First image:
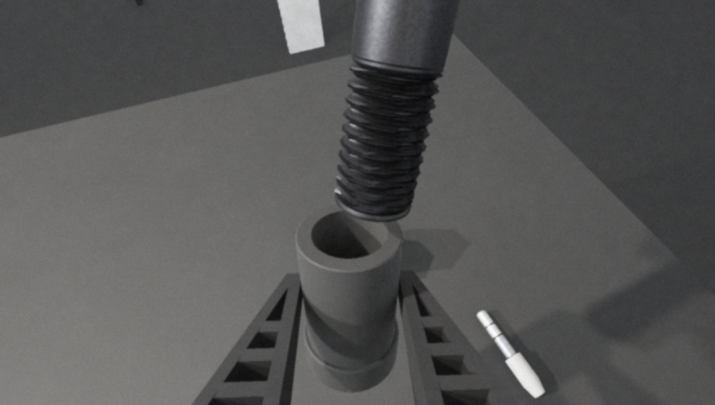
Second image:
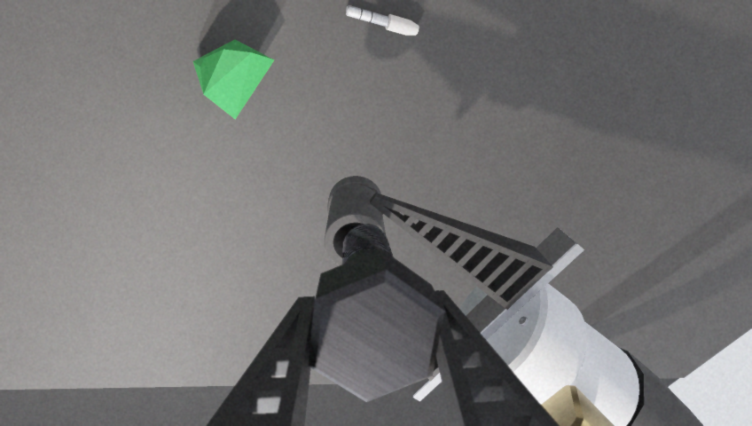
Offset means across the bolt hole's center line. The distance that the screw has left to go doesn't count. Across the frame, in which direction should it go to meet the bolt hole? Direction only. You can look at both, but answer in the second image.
left
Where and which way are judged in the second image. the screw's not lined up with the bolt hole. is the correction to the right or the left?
to the left
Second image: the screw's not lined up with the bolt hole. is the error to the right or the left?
to the right
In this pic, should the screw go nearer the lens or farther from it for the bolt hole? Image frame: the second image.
Farther
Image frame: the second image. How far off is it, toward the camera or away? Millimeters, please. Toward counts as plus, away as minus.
+4.0 mm
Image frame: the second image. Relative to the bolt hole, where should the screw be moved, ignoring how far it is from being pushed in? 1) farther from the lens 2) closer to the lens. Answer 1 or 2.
1
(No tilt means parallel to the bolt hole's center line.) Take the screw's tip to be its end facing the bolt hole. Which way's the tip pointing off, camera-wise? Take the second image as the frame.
Away from the camera.
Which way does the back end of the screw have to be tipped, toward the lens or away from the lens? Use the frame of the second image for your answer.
Away from the lens
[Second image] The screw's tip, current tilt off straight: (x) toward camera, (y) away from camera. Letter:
y
